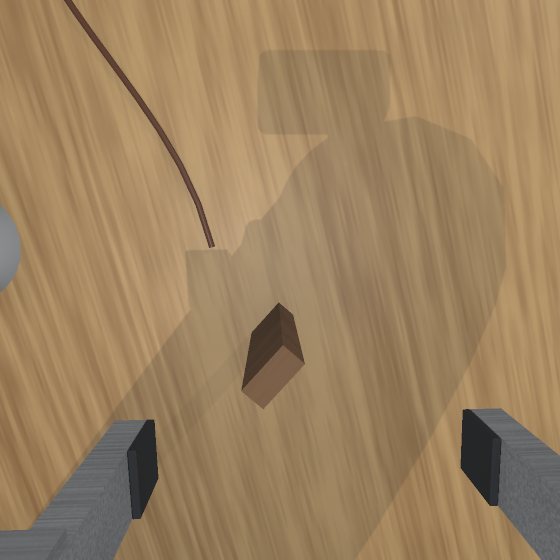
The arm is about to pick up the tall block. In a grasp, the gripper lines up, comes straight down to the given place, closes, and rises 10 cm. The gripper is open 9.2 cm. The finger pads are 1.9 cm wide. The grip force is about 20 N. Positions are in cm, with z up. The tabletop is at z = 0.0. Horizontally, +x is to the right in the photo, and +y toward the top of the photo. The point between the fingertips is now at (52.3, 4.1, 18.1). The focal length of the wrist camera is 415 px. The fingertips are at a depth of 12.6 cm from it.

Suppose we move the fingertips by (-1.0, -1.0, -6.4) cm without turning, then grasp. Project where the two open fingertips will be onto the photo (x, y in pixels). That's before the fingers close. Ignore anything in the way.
(174, 395) and (375, 388)

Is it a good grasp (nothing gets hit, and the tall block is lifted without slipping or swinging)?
No

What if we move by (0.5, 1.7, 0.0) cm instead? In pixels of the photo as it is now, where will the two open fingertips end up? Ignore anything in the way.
(172, 393) and (481, 383)

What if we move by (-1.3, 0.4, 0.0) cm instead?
(111, 437) and (417, 426)

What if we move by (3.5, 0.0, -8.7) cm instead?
(273, 355) and (452, 350)

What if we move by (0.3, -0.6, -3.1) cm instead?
(188, 419) and (431, 411)

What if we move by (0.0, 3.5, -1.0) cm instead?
(161, 328) and (453, 319)

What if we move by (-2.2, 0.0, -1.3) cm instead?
(100, 427) and (377, 418)

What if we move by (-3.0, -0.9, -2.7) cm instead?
(94, 432) and (345, 424)

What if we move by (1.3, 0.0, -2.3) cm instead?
(211, 413) and (467, 405)
